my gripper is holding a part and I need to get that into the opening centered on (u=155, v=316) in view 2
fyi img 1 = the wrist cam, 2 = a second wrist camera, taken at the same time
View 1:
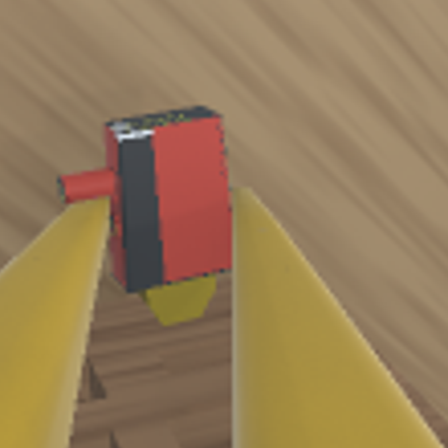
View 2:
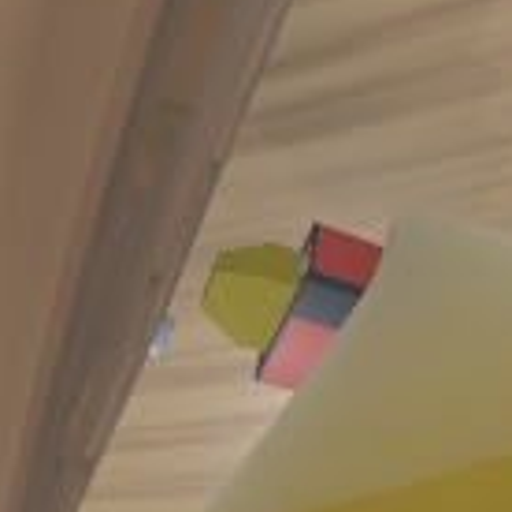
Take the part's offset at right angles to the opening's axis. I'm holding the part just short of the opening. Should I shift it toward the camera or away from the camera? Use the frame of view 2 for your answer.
I should shift it toward the camera.
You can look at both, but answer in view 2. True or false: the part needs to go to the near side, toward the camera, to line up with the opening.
True
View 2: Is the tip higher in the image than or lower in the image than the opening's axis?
Higher
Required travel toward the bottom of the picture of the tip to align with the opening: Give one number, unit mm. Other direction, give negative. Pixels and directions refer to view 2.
6.5
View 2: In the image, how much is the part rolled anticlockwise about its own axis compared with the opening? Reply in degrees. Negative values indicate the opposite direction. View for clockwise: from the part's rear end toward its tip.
2
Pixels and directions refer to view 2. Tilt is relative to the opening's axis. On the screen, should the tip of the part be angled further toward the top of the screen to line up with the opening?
Yes
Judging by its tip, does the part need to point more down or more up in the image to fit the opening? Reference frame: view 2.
up
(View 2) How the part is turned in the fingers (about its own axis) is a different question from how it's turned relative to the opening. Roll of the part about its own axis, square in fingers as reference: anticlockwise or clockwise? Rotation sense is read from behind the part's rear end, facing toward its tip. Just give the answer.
Anticlockwise
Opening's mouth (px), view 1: (202, 355)
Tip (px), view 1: (178, 318)
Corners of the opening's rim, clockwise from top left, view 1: (156, 351), (231, 336), (248, 358), (170, 375)
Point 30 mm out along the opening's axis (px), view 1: (201, 207)
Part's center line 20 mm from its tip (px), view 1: (170, 217)
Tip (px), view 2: (209, 280)
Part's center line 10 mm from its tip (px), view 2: (287, 305)
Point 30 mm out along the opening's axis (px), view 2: (387, 412)
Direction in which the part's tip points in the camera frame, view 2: [-0.94, -0.32, -0.13]
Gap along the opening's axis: 4.2 mm
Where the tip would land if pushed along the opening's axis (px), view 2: (178, 266)
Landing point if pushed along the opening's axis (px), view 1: (178, 337)
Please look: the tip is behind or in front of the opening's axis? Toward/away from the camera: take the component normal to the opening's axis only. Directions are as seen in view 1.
Behind
